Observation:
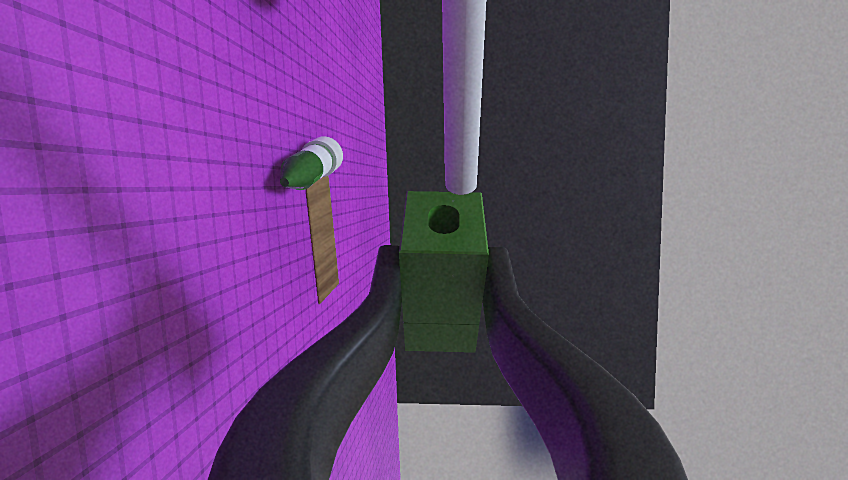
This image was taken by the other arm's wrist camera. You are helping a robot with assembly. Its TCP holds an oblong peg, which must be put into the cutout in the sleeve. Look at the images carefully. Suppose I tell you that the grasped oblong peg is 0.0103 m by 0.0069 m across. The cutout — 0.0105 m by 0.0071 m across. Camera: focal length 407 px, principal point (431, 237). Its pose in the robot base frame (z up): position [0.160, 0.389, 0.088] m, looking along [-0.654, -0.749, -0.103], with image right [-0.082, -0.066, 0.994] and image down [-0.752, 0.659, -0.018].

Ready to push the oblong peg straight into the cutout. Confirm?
Not yet. Swing the oblong peg's tail end 2° to the right and 4° further from the camera, pivoting on its tip. Move the oblong peg 0.33 cm to the left and 0.43 cm nearer to the camera. Then slide it straight in.
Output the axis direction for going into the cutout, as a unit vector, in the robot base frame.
[-1.00, 0.00, -0.09]
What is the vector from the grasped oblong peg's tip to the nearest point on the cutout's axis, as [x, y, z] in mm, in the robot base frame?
[0.3, 4.3, -3.3]
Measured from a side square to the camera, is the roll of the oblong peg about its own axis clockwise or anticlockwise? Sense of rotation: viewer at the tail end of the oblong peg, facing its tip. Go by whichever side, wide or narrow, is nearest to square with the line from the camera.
Anticlockwise
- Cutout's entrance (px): (443, 218)
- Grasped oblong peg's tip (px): (460, 182)
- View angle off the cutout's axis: 51°
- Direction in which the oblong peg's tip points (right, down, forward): [0.04, 0.71, 0.70]
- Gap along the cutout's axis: 0.72 cm
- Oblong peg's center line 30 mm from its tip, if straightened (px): (469, 39)
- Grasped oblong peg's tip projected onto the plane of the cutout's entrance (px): (458, 208)
